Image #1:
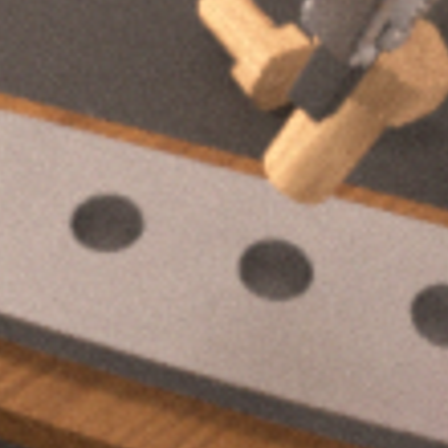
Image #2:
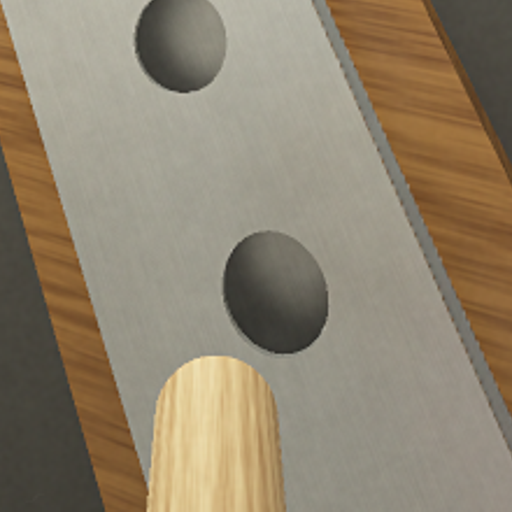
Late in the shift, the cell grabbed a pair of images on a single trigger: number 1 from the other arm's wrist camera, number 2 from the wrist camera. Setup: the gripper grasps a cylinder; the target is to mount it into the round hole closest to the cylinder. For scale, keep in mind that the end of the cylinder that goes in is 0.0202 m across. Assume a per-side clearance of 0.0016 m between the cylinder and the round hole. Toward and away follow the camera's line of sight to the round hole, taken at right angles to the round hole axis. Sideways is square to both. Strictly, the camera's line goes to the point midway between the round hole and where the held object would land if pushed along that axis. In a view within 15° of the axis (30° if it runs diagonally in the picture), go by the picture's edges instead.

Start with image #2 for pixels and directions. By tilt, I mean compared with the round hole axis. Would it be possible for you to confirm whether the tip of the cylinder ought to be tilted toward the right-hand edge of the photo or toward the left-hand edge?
It ought to be tilted toward the right-hand edge.
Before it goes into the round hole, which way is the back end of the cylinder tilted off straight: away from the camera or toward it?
The back end is tilted 5° away from the camera.
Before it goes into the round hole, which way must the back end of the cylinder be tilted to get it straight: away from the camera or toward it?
The back end must be tilted 5° toward the camera.
